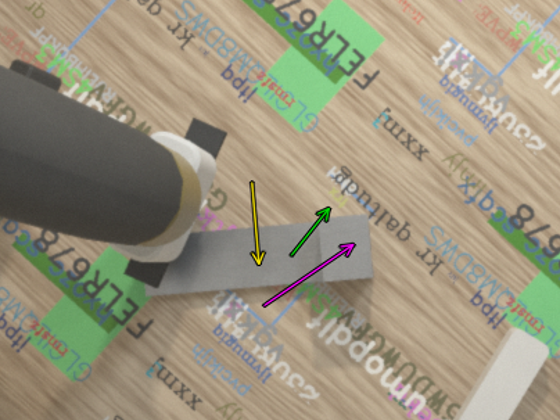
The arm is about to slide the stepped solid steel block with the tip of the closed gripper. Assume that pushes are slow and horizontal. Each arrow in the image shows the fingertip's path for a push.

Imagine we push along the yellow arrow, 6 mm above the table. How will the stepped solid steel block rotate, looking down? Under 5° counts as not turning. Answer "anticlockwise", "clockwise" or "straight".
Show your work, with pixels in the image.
The push goes from [252, 182] to [258, 264].
In the image, it goes mostly down.
The center of mass is at [295, 253].
The push's line passes left of the center of mass.
Pushing down, left of the center of mass, turns it counterclockwise.
Answer: anticlockwise
